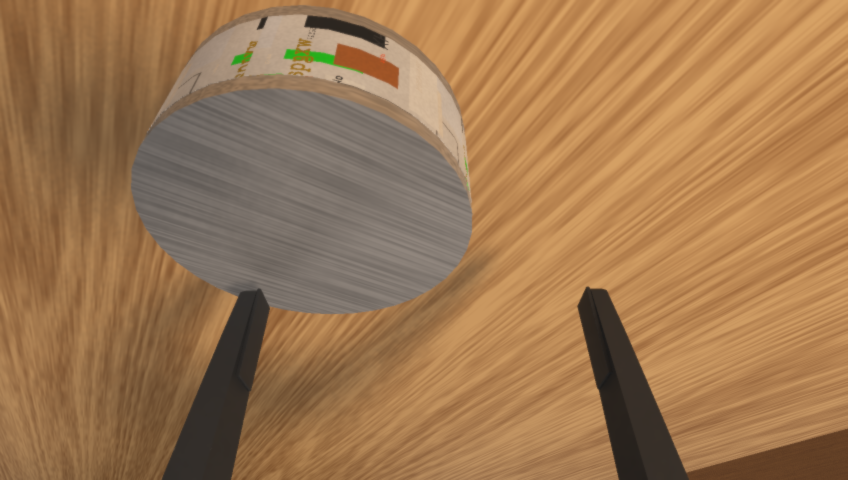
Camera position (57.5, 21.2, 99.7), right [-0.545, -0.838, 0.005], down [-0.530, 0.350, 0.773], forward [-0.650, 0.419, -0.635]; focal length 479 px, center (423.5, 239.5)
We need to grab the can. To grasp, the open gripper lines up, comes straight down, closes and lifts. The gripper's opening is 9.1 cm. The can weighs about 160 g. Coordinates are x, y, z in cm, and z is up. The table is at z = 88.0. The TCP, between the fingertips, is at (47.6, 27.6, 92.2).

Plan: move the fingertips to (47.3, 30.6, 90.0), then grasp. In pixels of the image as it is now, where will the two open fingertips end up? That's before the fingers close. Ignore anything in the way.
(225, 274) and (486, 273)

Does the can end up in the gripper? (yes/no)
no
